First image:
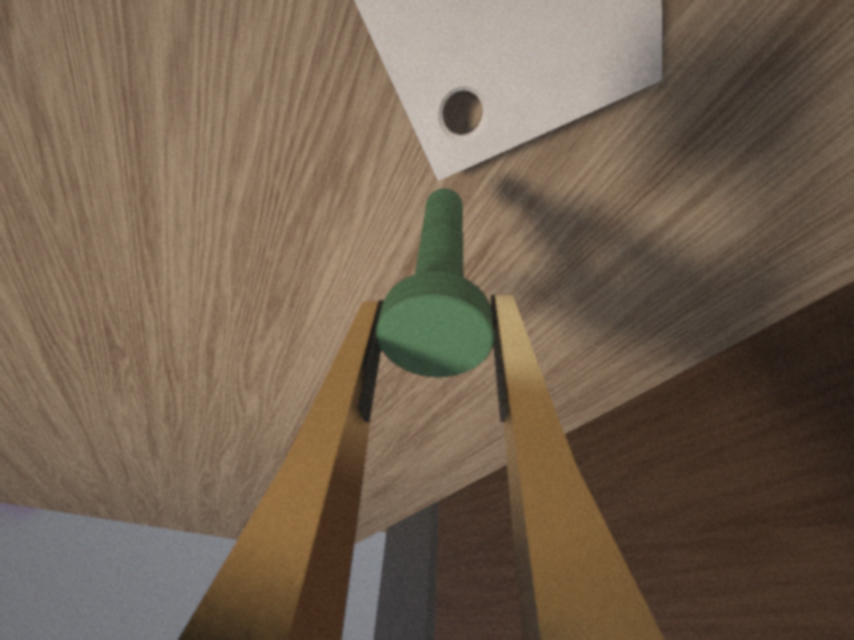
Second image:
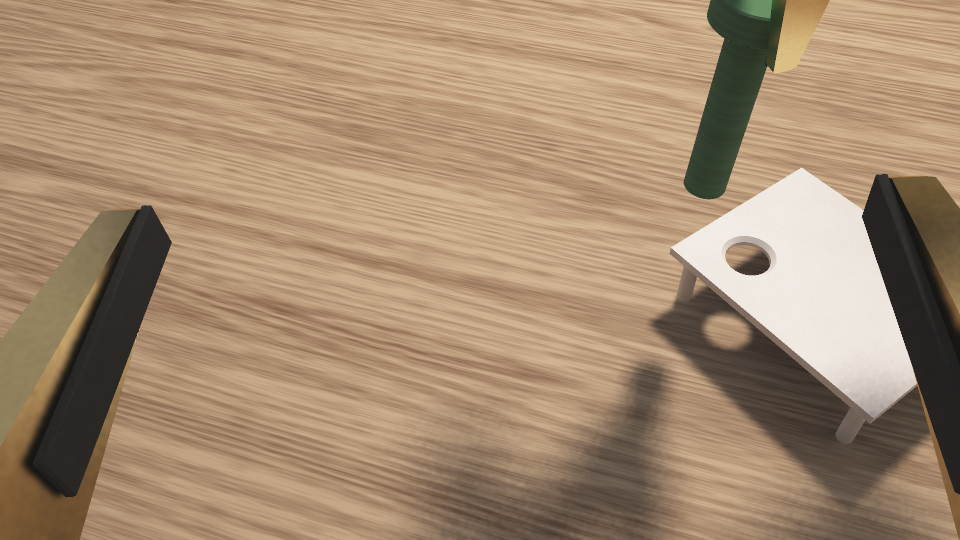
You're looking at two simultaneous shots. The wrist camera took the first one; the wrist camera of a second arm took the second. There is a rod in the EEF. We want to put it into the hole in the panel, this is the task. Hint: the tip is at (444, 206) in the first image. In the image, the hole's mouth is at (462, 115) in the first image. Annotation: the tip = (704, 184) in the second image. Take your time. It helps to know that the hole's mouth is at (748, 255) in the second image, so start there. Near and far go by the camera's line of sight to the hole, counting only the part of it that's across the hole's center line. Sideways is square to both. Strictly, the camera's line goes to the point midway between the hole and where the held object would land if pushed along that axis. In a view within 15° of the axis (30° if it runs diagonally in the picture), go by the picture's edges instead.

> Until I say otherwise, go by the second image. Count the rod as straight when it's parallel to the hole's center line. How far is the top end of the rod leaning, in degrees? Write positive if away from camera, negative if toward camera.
+2°

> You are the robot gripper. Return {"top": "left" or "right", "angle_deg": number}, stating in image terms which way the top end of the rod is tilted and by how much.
{"top": "right", "angle_deg": 3}

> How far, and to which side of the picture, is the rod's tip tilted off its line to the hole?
3° to the left
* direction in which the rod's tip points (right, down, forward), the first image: [0.06, -0.69, 0.72]
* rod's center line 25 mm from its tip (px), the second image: (726, 116)
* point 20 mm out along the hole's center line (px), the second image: (763, 210)
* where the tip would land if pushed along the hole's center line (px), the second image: (688, 252)
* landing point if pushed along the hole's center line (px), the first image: (446, 168)
